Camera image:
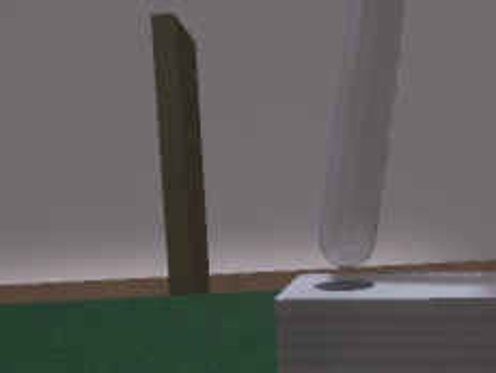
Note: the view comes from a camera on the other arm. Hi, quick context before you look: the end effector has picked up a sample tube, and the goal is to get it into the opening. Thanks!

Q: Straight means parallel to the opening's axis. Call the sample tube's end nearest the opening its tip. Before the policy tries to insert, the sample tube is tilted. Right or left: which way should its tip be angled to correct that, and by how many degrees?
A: Right, 10 degrees
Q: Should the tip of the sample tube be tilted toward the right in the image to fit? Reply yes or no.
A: yes
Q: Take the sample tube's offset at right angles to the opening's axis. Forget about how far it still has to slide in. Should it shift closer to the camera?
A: Yes
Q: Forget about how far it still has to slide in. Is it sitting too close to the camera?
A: No
